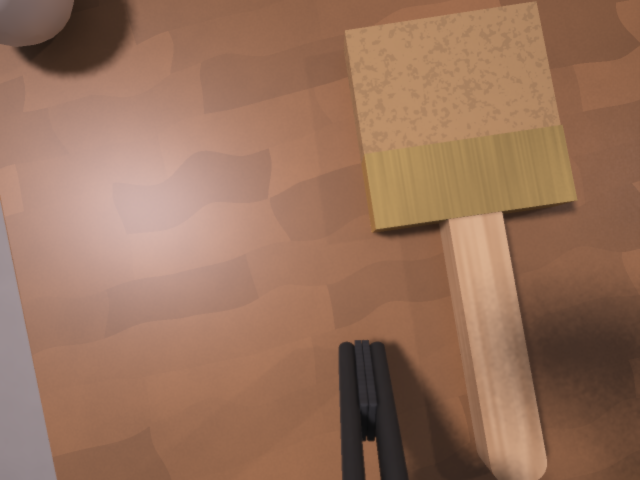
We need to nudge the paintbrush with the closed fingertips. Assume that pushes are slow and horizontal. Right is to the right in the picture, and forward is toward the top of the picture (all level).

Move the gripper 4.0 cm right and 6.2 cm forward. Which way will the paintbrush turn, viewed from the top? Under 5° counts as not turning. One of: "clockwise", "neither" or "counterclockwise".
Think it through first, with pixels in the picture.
The push goes from (361, 356) to (475, 174).
In the picture, it goes mostly up.
The center of mass is at (463, 187).
The push's line passes through the center of mass.
Pushing up, through the center of mass, slides it with almost no turn.
Answer: neither

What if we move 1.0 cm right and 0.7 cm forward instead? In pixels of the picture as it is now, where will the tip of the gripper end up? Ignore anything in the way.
(391, 336)
